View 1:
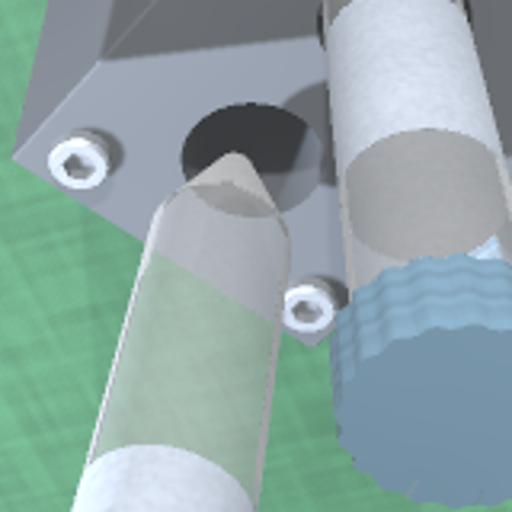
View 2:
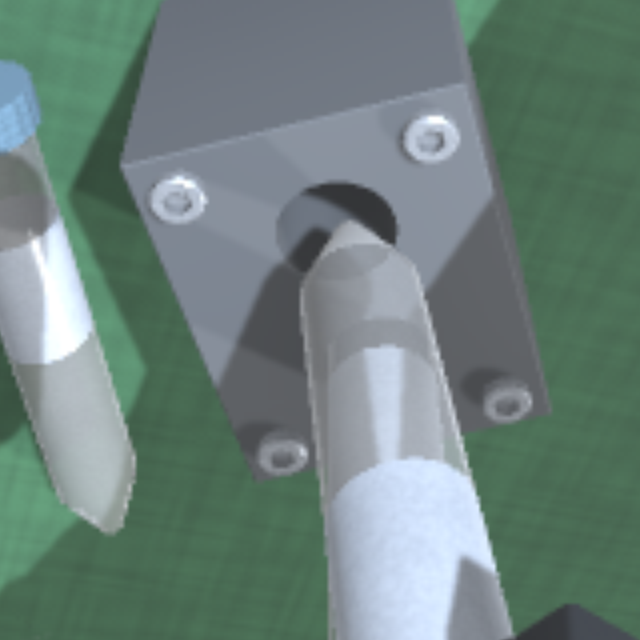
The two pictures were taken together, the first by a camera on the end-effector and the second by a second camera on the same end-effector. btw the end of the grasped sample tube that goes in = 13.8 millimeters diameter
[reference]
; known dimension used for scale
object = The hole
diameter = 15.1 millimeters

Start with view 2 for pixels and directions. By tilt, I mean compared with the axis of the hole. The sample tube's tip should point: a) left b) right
b

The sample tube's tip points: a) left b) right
a

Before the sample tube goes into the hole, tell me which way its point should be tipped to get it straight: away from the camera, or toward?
Toward

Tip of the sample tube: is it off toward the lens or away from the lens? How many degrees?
Away from the lens, 4°

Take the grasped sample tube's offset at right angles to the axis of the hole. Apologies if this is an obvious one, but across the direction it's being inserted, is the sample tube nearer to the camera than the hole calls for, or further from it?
nearer

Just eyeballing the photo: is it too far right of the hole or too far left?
It's too far right.

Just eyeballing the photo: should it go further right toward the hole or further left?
It should go further left.

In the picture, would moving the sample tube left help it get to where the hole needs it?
Yes
